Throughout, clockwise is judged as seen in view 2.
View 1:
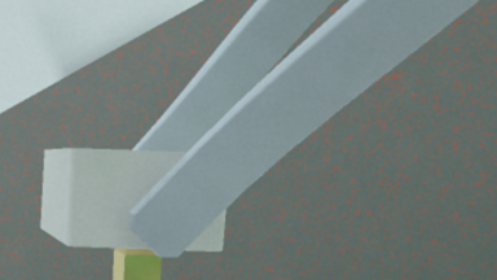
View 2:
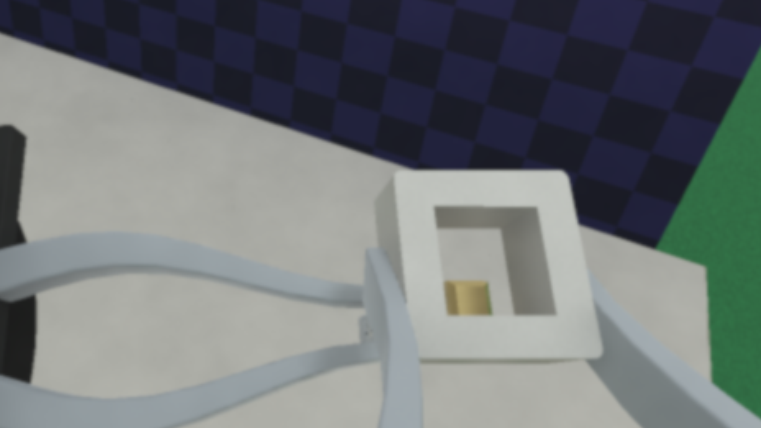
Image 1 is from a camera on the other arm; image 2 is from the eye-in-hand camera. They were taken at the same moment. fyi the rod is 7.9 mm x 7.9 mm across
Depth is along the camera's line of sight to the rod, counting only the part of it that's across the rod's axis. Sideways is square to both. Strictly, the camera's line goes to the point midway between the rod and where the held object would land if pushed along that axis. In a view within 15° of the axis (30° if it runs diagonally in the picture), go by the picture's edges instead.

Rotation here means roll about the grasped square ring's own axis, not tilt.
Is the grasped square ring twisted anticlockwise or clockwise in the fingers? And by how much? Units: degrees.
0°
